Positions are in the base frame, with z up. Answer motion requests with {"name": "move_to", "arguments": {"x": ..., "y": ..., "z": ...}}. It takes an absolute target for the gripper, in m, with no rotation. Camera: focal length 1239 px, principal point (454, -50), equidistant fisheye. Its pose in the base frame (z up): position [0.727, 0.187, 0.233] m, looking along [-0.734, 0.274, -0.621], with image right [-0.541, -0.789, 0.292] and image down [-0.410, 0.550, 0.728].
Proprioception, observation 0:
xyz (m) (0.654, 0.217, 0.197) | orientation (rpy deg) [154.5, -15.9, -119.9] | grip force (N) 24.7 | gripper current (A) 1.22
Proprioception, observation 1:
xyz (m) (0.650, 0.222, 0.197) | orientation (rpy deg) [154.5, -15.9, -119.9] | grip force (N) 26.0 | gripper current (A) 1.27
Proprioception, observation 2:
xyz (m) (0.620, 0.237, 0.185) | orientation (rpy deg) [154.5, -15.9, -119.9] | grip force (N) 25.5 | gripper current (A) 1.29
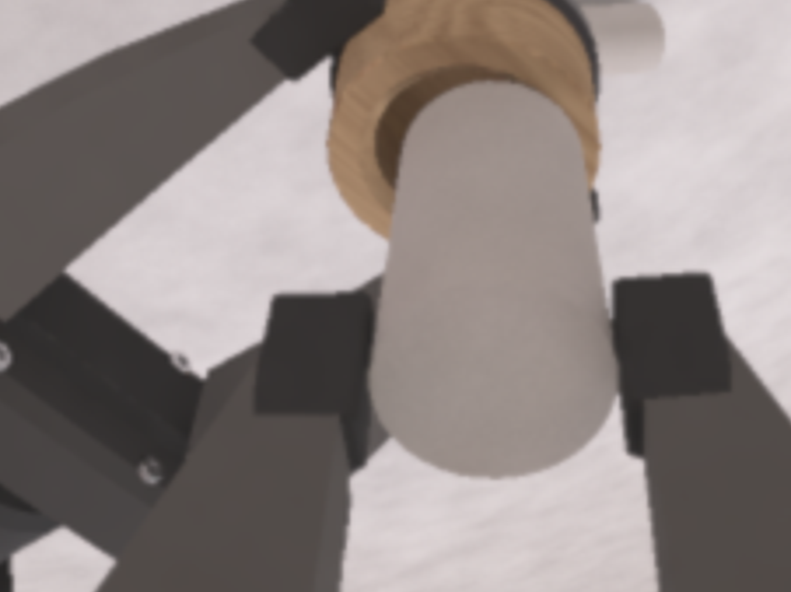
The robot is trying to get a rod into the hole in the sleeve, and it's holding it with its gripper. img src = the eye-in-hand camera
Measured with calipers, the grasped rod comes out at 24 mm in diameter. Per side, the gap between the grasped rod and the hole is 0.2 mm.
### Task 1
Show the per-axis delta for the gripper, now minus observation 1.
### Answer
(-0.030, 0.015, -0.012)
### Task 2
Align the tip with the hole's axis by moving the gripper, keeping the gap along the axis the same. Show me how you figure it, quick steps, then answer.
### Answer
Now at (0.620, 0.237, 0.185)
Move by (0.002, 0.003, -0.001)
x: 0.620 + 0.002 = 0.622
y: 0.237 + 0.003 = 0.240
z: 0.185 - 0.001 = 0.184
Final answer: {"name": "move_to", "arguments": {"x": 0.622, "y": 0.240, "z": 0.184}}
